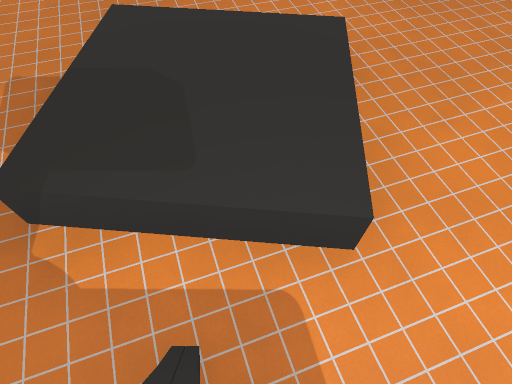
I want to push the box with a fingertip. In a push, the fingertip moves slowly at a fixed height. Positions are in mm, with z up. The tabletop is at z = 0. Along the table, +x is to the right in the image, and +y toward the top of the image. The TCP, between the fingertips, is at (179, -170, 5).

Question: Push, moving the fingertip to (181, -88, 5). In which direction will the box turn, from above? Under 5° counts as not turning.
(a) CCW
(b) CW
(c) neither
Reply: c
